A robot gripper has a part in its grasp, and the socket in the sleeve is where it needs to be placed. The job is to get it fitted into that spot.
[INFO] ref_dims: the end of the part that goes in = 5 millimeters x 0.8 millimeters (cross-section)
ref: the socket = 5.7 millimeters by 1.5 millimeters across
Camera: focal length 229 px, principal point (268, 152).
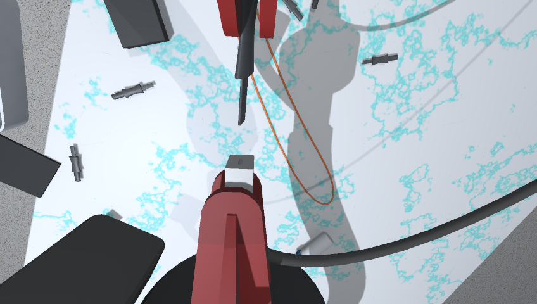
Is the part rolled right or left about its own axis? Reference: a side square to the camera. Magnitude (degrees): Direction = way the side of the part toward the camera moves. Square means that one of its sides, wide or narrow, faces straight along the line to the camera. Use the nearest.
Unclear from this view: probably between 39° left and 9° left. I'd look again from closer, or from another side.
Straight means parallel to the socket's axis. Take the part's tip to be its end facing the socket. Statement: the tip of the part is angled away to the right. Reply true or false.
false
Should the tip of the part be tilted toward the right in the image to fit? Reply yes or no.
yes
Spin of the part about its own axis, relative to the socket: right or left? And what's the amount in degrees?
Hard to tell from this view: somewhere between 28° left and 2° right. A closer look or another angle would help.
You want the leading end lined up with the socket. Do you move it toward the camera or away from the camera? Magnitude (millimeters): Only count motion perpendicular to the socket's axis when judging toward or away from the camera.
Away, 0.1 mm
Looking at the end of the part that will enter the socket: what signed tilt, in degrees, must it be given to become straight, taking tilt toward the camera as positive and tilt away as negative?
16°
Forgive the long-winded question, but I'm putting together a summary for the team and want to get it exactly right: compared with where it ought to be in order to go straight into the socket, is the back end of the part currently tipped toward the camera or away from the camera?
Toward
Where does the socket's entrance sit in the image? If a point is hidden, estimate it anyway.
(240, 161)
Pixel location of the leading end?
(241, 122)
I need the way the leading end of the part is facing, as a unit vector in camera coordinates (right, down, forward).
[-0.12, 0.82, 0.56]
